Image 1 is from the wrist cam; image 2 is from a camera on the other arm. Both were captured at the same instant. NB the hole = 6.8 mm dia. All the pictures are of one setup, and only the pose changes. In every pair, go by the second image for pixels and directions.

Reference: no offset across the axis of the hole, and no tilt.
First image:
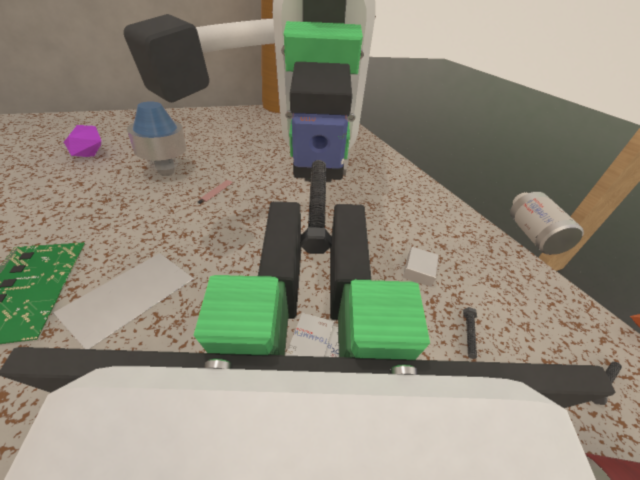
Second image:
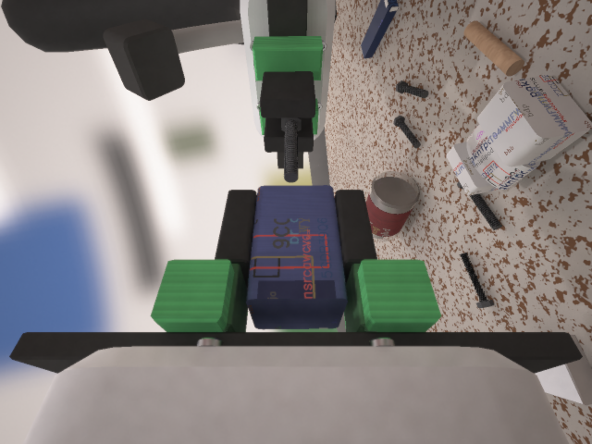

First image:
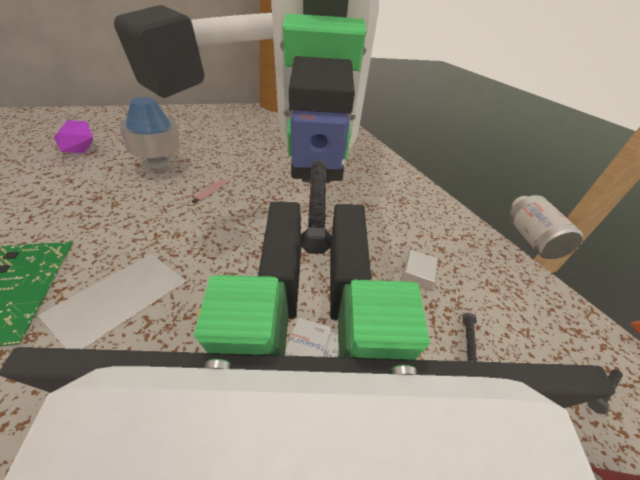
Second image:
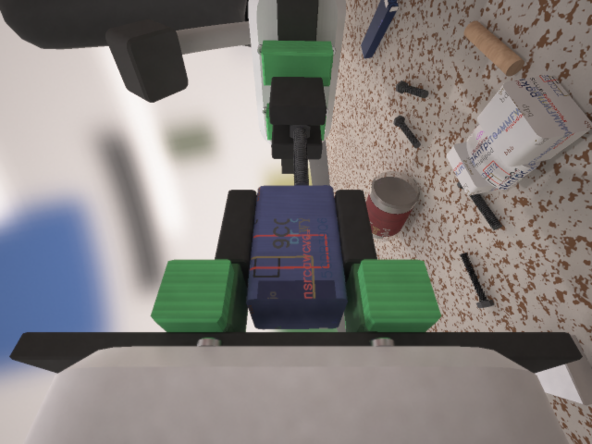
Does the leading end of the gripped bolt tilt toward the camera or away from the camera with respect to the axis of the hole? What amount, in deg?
0.0°
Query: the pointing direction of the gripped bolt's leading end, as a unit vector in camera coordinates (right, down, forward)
[0.01, 0.79, -0.62]

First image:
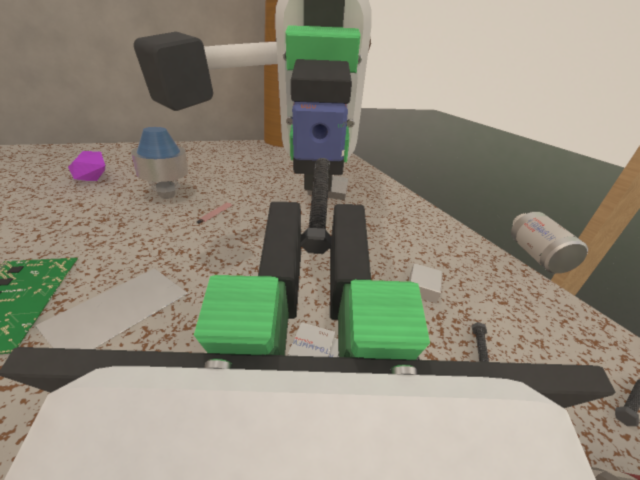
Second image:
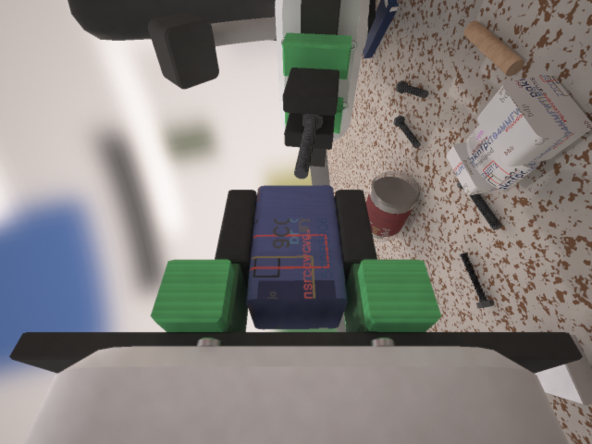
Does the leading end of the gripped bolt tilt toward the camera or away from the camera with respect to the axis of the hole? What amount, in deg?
away, 2.1°
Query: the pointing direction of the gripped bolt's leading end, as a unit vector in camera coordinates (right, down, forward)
[-0.16, 0.80, -0.58]

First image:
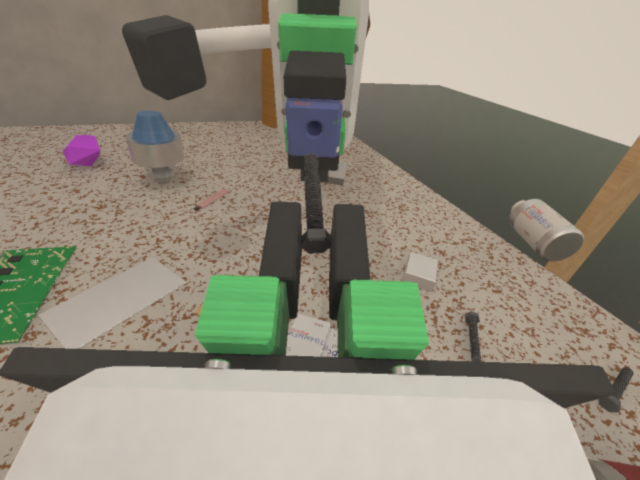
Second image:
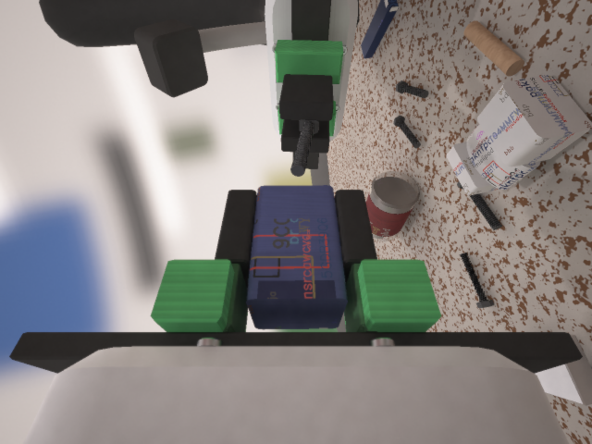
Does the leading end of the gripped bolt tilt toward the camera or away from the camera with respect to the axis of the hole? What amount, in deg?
toward, 5.1°
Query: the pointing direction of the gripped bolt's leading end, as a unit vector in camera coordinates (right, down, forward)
[-0.15, 0.72, -0.68]

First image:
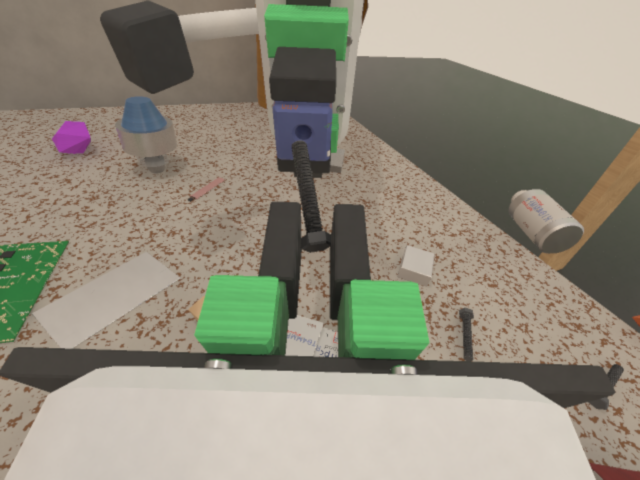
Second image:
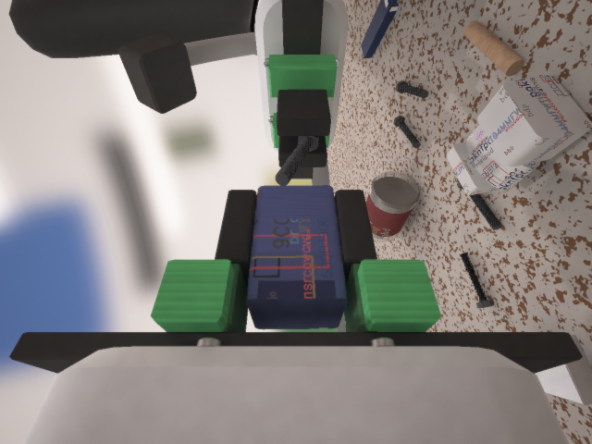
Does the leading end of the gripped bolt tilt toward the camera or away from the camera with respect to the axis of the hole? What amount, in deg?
toward, 11.6°
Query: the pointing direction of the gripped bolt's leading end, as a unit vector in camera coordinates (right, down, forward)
[-0.30, 0.61, -0.74]
